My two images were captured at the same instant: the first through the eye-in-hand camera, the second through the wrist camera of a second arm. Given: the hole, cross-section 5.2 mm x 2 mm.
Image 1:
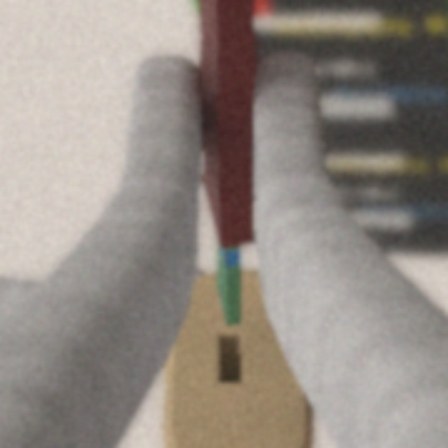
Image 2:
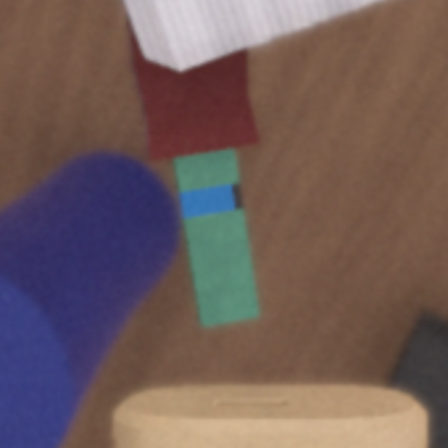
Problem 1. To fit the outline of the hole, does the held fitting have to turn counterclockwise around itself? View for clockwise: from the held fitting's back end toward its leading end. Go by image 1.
No
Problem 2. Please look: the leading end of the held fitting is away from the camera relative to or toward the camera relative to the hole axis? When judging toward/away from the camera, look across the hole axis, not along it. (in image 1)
Away
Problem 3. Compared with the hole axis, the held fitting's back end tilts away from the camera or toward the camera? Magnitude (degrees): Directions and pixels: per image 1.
8.3° away
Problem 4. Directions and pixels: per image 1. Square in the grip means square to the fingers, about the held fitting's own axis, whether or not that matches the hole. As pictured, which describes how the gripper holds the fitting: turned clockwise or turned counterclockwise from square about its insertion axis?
It's held turned counterclockwise from square.
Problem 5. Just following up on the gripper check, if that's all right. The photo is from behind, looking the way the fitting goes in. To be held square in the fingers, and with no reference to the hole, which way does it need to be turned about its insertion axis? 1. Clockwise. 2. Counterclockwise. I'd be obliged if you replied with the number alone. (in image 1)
1
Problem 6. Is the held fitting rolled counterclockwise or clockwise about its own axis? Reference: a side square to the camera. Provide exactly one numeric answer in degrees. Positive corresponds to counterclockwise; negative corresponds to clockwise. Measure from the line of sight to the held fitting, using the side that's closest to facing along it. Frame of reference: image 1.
11.1
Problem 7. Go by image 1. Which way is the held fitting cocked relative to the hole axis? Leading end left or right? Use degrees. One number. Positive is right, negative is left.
-0.9
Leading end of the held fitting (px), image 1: (229, 307)
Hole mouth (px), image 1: (230, 357)
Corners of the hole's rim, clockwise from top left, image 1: (220, 334), (240, 333), (241, 381), (220, 382)
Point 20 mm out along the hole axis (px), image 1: (226, 237)
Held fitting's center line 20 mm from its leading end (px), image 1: (227, 151)
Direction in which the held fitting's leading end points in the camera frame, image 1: [-0.01, 0.76, 0.65]
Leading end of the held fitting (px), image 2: (229, 321)
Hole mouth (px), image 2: (250, 402)
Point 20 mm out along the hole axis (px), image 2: (248, 137)
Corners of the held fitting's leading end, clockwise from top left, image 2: (199, 325), (257, 315), (260, 317), (202, 327)
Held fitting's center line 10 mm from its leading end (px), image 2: (208, 189)
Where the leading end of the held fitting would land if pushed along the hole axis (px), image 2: (230, 402)
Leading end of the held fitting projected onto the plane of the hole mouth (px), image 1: (230, 343)
